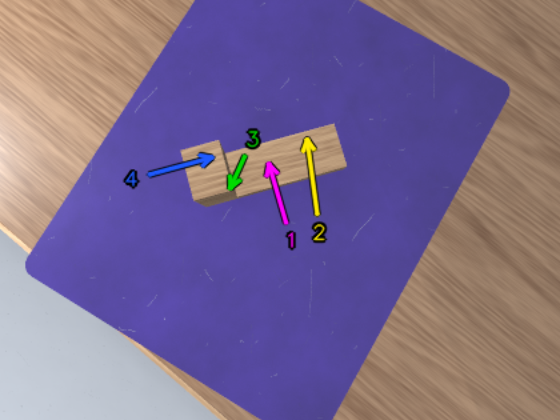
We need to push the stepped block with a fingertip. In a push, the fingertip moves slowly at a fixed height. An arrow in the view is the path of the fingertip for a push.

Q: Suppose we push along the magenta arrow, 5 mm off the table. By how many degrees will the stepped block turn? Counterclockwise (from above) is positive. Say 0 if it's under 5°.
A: 36
